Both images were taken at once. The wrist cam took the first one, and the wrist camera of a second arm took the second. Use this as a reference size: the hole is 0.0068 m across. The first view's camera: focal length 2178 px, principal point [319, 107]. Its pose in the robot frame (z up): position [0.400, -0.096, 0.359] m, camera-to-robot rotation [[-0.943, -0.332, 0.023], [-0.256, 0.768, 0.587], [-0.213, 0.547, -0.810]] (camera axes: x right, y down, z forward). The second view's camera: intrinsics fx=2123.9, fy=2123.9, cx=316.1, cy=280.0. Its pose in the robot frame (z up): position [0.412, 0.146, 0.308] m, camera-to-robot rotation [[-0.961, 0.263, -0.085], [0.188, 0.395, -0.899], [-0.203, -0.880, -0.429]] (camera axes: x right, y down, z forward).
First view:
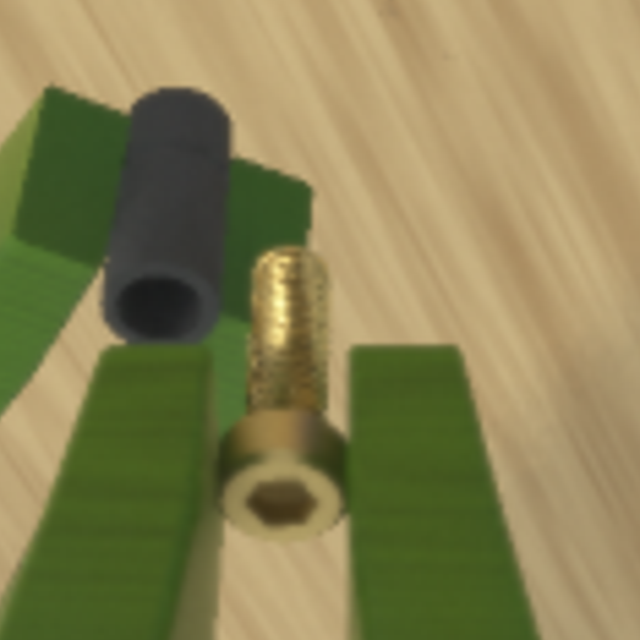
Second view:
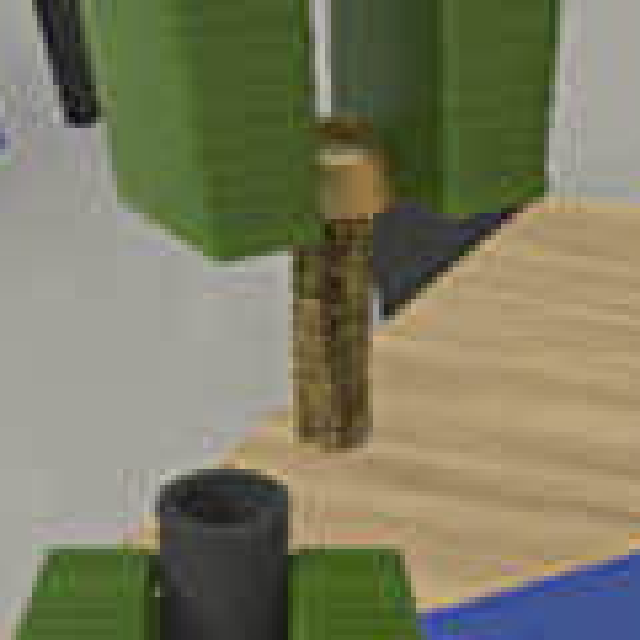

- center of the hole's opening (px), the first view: [159, 308]
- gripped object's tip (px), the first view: [292, 273]
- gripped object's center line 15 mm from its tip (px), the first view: [286, 415]
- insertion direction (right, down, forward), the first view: [0.01, -0.60, 0.80]
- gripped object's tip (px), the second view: [332, 435]
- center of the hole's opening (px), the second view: [223, 500]
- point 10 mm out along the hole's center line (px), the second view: [220, 370]
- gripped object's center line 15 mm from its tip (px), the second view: [331, 246]
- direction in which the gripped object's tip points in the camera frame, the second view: [0.01, 0.91, 0.41]
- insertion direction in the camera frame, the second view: [0.00, 0.92, 0.40]
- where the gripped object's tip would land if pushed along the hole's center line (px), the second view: [332, 443]
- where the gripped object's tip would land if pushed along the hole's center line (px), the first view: [293, 268]
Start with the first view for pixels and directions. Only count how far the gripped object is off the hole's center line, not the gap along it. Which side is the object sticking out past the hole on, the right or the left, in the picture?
right
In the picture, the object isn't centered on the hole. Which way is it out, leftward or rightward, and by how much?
Rightward, 10 mm
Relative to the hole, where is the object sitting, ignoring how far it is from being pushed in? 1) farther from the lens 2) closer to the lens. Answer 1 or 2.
2
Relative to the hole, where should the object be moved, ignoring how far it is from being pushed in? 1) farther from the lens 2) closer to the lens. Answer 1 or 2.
1
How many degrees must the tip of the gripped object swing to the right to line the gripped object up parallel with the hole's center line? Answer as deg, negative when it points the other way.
-1
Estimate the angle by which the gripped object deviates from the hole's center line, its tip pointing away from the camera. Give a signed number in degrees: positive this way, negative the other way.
0
